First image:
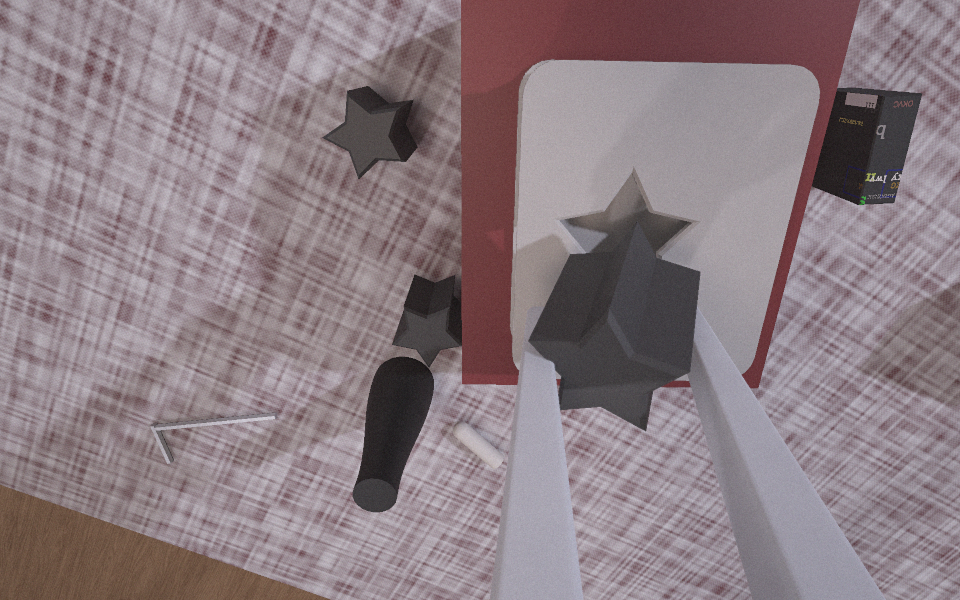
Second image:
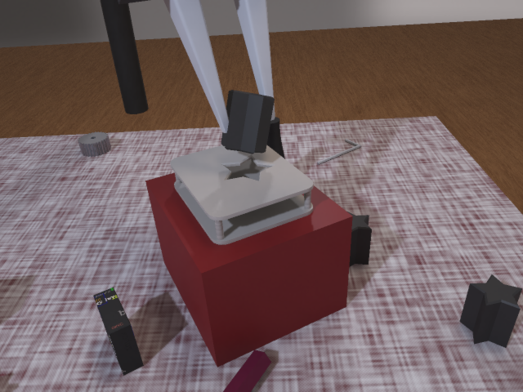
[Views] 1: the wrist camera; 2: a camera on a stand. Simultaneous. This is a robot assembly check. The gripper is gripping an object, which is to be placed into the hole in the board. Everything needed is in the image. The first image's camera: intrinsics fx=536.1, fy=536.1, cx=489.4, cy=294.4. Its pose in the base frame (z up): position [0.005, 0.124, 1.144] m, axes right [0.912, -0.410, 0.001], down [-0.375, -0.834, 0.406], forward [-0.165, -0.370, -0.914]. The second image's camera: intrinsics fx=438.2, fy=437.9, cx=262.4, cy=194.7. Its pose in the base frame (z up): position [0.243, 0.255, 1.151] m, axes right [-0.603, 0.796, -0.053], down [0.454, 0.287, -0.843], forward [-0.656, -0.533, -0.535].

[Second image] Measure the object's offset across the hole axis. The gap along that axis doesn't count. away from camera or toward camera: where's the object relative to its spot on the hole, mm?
away from camera, 5.5 mm
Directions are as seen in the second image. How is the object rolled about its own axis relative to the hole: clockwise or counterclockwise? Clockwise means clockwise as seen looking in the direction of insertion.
counterclockwise
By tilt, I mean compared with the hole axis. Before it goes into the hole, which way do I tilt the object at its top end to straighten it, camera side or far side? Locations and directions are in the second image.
Camera side
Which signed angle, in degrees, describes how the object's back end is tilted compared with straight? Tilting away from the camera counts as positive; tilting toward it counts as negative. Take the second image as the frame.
+19°
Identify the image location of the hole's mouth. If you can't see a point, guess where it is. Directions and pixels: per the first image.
(624, 243)
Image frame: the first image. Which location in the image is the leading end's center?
(631, 277)
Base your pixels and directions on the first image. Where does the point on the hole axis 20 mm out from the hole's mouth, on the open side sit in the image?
(641, 266)
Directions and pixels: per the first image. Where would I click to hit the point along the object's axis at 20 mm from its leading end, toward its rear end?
(619, 318)
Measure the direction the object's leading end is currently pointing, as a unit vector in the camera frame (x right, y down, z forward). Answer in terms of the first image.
[0.35, -0.55, 0.76]
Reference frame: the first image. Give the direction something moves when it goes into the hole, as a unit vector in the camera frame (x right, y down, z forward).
[0.00, -0.41, 0.91]
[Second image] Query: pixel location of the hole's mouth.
(246, 168)
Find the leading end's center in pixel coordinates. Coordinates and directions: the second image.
(241, 150)
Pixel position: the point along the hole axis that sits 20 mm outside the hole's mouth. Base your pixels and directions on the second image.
(244, 144)
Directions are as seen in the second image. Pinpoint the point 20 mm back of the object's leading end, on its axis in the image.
(246, 123)
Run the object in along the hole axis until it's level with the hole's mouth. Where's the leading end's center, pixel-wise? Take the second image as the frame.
(243, 165)
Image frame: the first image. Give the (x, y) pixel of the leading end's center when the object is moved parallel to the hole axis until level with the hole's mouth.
(621, 261)
